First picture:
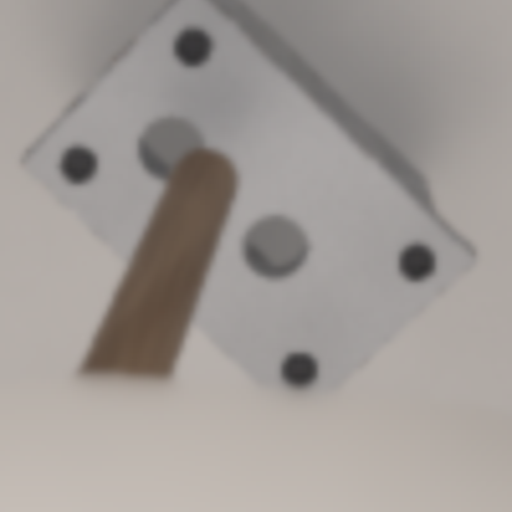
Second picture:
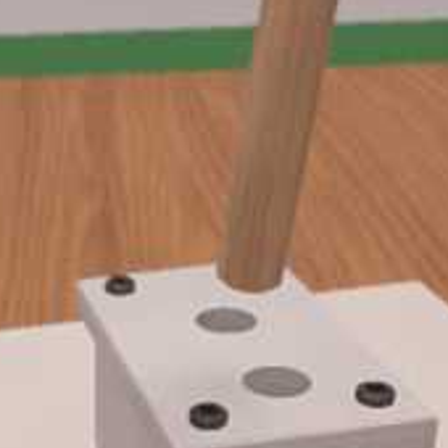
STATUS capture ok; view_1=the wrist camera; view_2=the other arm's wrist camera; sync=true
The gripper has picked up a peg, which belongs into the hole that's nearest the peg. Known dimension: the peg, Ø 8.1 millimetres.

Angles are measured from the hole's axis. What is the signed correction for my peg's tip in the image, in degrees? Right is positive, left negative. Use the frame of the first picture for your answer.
-5°
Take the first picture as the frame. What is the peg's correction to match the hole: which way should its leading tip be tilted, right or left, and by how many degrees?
Left, 5 degrees
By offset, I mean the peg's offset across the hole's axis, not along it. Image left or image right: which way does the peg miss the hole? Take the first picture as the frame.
Image right
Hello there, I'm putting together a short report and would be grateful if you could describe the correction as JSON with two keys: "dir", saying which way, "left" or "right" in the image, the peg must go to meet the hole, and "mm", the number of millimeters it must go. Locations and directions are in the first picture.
{"dir": "left", "mm": 5}
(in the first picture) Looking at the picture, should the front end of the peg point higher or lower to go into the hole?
lower
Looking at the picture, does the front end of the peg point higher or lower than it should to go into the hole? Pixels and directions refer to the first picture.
higher
